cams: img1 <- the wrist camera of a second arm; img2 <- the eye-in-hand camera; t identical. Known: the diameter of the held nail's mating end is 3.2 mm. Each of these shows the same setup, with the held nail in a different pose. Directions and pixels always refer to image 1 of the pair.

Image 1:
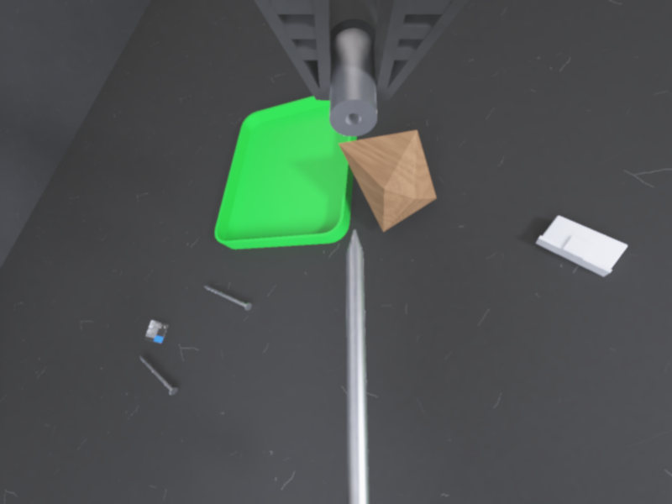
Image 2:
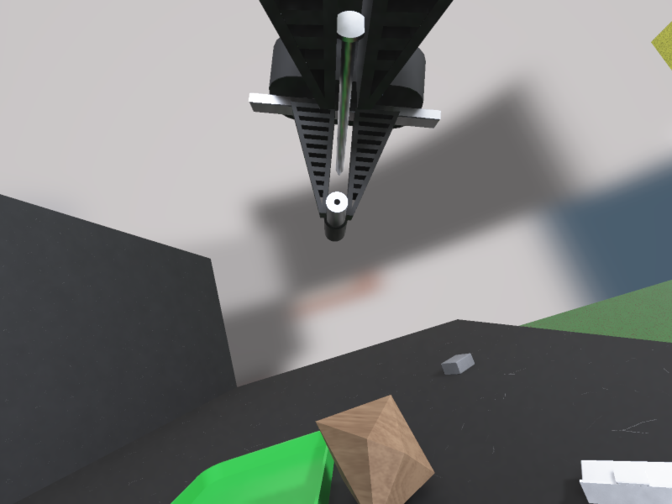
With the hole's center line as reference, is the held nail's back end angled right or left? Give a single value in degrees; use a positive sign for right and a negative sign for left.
0
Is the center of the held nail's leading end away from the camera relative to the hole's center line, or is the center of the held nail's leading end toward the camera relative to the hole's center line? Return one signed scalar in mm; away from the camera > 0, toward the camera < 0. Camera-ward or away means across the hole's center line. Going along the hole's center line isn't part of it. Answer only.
0.0
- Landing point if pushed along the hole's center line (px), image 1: (353, 119)

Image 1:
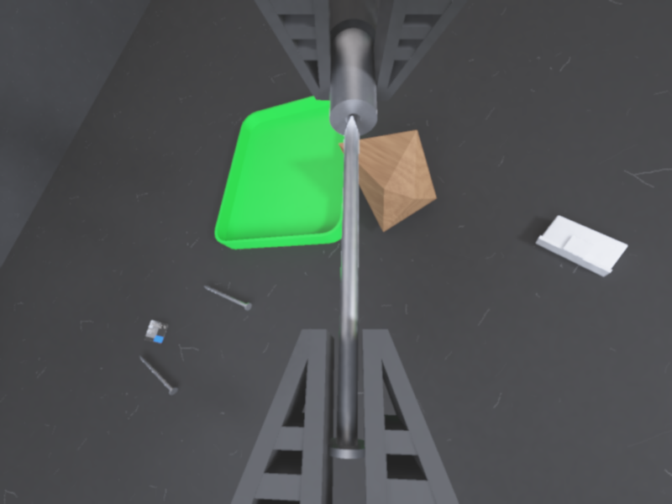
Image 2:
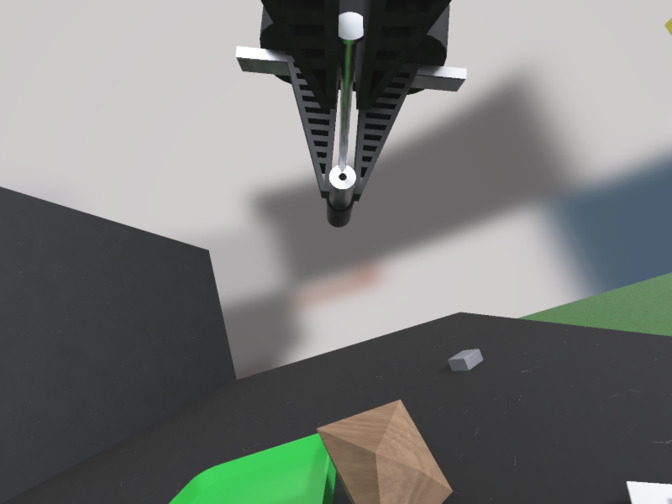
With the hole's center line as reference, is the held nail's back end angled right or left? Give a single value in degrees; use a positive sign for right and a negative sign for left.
-1
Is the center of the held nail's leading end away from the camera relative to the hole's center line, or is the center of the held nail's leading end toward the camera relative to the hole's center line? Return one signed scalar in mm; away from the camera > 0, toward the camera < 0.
-1.6
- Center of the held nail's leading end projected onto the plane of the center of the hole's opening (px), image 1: (351, 114)

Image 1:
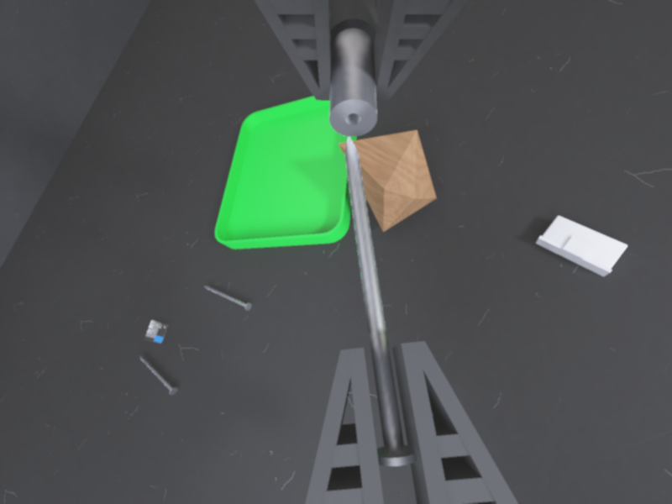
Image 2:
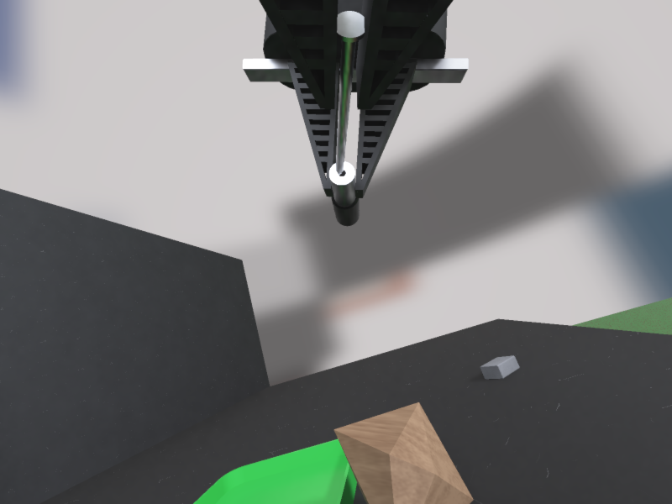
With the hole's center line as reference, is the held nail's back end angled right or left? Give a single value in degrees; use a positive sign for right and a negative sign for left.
6
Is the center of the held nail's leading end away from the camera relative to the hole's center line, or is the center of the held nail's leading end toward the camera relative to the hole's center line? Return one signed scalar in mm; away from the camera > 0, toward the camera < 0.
2.5
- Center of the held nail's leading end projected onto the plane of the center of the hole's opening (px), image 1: (348, 127)
